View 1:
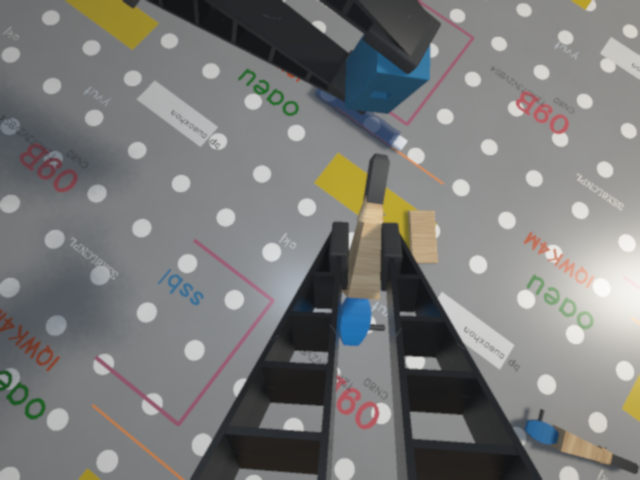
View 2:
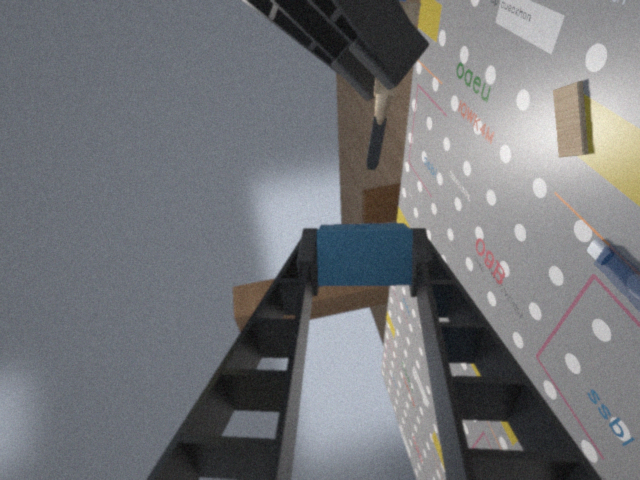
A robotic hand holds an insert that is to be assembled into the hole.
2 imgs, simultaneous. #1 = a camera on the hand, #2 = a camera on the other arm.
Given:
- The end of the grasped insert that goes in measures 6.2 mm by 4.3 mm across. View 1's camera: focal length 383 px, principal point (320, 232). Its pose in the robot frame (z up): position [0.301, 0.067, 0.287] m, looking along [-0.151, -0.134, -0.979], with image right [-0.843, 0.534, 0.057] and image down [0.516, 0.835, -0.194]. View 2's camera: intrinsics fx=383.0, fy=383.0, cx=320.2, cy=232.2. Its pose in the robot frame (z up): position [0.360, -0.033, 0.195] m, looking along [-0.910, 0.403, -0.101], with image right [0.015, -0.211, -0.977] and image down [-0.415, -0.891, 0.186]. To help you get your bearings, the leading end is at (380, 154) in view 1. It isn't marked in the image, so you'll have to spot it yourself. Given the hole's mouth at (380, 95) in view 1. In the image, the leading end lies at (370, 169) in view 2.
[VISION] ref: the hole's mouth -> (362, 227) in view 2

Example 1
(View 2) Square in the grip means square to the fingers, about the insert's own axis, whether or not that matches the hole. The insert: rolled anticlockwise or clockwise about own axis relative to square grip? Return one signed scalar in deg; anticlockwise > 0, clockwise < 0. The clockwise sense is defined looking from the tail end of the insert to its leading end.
-20
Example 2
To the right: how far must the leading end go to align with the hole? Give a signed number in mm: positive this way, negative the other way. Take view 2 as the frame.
-3
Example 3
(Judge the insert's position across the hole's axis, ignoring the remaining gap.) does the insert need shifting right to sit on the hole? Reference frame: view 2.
no
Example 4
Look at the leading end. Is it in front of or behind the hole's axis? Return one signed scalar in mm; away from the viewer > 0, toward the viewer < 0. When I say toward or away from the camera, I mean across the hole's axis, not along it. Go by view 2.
2
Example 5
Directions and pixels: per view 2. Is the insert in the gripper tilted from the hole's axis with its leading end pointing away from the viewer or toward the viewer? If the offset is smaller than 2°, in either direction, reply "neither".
away
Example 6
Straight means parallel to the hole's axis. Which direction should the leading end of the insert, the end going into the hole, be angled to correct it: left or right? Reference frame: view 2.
right
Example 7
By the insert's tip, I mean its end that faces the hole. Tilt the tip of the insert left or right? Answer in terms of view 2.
Right
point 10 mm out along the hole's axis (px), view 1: (380, 123)
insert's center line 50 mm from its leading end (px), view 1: (358, 290)
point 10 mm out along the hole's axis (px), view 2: (362, 198)
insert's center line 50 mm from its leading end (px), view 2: (399, 12)
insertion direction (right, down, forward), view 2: [0.03, 0.99, 0.15]
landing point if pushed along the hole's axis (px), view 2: (371, 226)
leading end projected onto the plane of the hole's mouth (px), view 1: (381, 99)
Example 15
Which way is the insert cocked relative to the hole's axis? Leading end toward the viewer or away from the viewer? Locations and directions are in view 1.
toward
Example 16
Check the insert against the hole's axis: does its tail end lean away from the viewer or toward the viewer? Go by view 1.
away
